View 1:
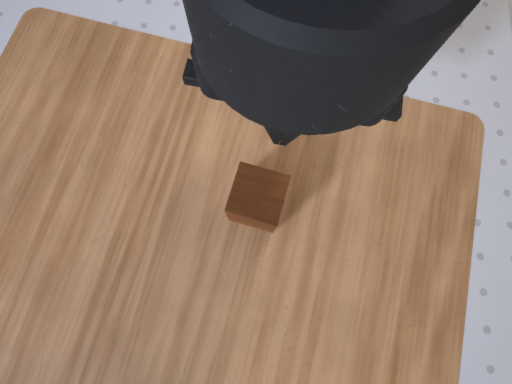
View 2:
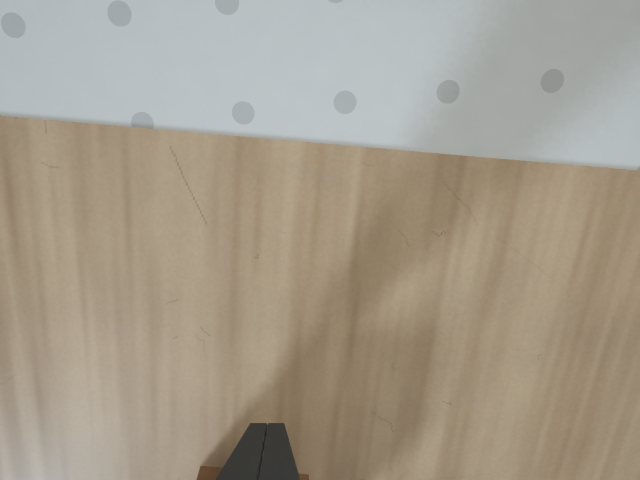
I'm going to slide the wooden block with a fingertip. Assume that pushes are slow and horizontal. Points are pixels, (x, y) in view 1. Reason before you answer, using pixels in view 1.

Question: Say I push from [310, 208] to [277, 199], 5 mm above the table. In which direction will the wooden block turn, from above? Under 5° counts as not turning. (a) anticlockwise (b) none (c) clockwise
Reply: Center of mass: [257, 199]
Looking along the push, its line passes 6 mm right of the center of mass.
Pushing on the right turns it counterclockwise.
Answer: a
